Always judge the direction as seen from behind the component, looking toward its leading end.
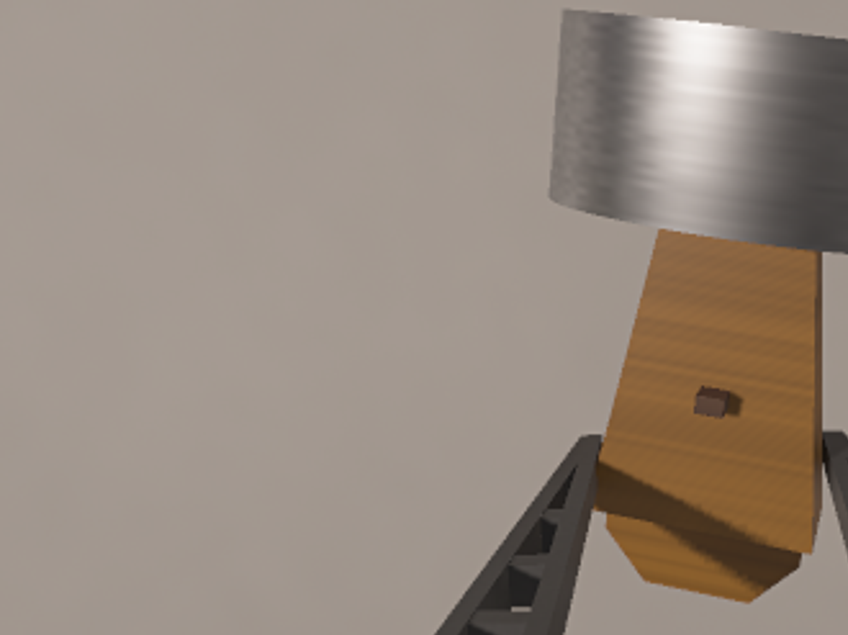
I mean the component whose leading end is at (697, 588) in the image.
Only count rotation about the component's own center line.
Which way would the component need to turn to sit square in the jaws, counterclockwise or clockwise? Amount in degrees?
counterclockwise, 12°
